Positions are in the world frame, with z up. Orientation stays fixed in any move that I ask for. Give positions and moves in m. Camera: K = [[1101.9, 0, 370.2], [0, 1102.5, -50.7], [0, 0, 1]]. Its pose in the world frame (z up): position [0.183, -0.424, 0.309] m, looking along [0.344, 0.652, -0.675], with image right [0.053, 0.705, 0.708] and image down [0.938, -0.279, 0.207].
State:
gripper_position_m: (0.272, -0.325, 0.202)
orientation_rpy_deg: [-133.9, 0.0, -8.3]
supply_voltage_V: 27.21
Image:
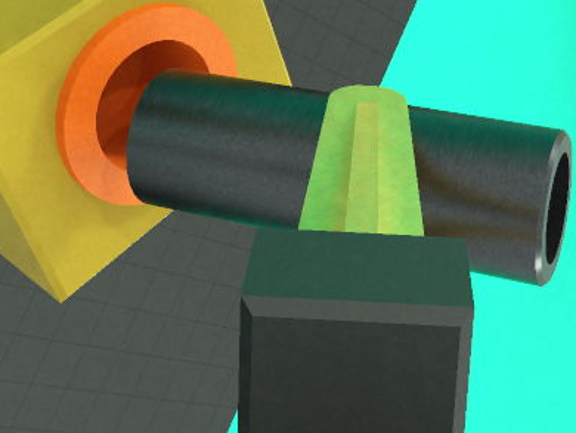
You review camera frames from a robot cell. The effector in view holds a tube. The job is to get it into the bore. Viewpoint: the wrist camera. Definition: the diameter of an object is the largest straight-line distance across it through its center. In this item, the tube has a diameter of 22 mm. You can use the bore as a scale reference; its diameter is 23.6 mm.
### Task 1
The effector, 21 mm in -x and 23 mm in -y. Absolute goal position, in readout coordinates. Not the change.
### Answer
(0.251, -0.348, 0.202)
